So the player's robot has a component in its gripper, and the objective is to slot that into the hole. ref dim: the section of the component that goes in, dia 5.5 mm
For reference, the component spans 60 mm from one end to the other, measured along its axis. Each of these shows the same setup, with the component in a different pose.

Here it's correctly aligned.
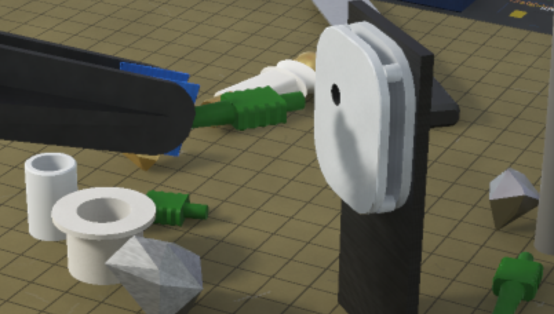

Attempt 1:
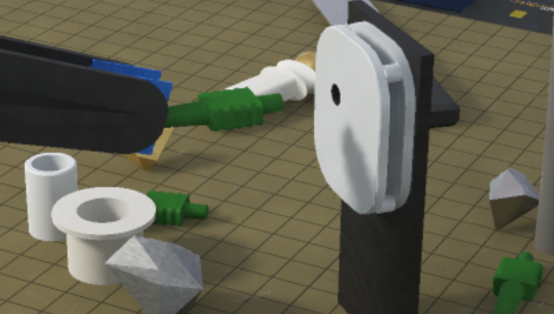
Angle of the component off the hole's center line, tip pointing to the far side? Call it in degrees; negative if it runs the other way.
-2.8
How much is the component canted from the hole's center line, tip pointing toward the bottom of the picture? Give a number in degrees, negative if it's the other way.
+1.5
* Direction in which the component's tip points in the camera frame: [0.92, -0.16, 0.37]

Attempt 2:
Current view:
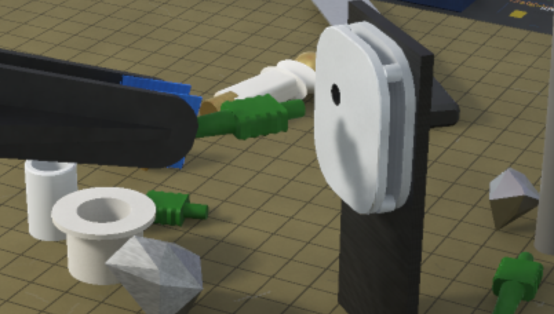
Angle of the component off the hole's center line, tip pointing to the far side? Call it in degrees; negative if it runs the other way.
+1.8
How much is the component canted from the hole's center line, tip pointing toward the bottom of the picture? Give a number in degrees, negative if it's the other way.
-1.3
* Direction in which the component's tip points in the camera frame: [0.88, -0.21, 0.43]

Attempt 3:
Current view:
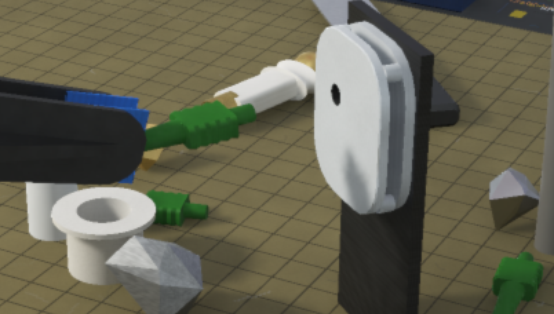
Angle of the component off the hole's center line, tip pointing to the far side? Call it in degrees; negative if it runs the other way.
+1.9
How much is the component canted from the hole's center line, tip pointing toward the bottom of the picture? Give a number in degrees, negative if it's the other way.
-5.1
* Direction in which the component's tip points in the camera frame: [0.86, -0.27, 0.43]

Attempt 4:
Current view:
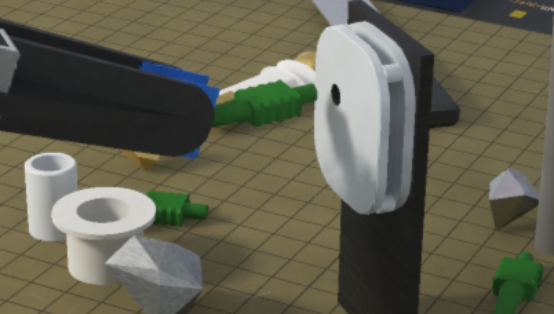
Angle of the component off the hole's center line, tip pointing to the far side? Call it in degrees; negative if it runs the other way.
+2.2
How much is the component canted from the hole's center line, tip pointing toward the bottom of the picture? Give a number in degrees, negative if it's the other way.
-4.1
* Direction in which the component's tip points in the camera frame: [0.86, -0.25, 0.43]

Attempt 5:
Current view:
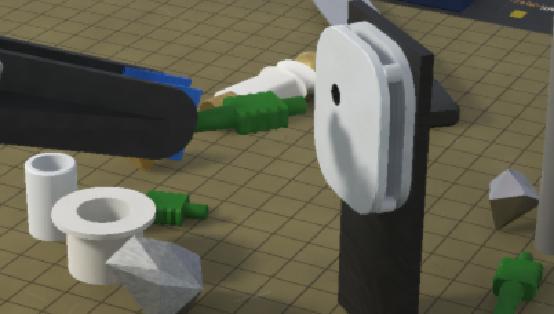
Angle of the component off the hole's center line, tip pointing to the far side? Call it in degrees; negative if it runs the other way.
0.0
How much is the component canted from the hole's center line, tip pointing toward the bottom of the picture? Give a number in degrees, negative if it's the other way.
0.0
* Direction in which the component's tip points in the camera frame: [0.89, -0.18, 0.41]

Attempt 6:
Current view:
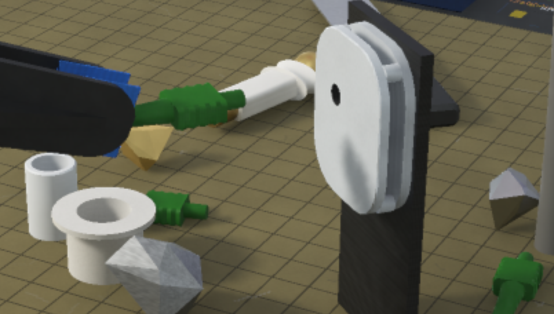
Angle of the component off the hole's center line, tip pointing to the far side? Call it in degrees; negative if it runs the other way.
+2.9
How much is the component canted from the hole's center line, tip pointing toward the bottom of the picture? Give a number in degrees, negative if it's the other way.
-0.5
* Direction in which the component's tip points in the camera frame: [0.87, -0.19, 0.45]

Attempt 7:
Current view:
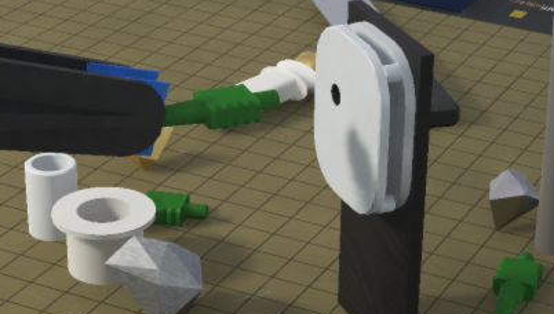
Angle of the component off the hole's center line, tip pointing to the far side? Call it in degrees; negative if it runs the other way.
0.0
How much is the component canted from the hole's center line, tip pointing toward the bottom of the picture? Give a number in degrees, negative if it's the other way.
0.0
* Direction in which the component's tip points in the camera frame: [0.89, -0.18, 0.41]
